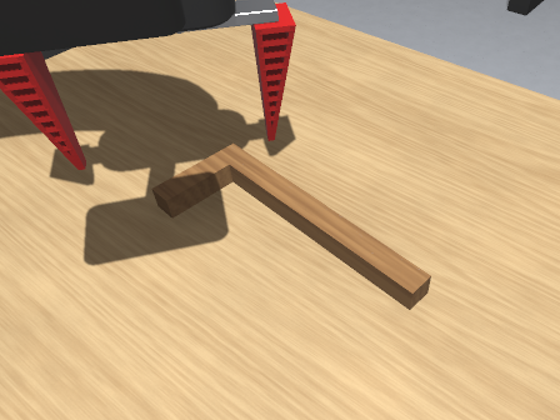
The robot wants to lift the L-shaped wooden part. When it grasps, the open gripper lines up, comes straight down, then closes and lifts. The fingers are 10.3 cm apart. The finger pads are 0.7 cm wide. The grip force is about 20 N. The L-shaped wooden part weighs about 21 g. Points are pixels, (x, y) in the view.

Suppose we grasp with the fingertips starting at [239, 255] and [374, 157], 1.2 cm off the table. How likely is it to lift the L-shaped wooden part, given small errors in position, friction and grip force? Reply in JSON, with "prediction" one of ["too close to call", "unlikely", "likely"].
{"prediction": "too close to call"}
